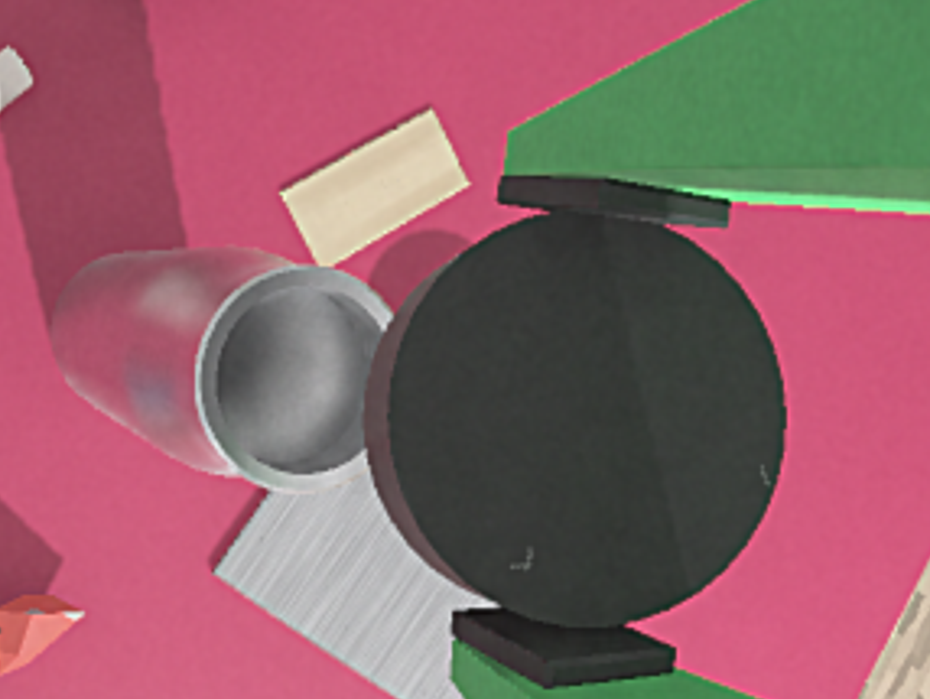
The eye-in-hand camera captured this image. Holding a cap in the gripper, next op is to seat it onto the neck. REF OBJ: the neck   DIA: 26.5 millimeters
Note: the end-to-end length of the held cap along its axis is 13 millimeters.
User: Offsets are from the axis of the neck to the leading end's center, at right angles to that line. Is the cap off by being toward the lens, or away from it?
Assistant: Away from the lens, 7 mm.
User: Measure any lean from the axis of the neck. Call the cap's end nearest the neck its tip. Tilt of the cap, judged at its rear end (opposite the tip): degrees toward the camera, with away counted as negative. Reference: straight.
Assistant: 14°
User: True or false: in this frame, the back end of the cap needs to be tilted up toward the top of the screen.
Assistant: False
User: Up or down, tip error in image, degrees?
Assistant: Down 5°
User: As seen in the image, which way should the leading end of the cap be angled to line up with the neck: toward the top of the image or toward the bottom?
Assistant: top
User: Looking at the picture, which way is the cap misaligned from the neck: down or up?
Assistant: Up
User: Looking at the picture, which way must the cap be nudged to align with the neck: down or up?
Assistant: Down
